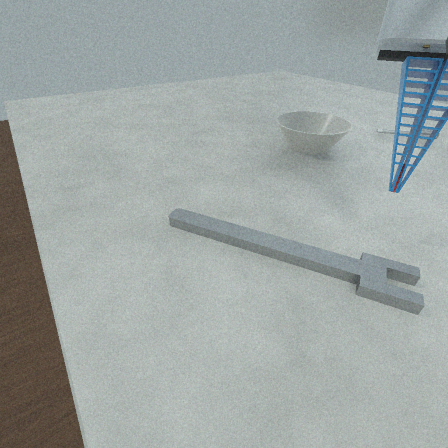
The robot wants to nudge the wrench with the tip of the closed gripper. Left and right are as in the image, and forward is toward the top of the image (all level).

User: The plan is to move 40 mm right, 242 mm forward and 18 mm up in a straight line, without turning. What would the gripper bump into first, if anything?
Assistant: Nothing
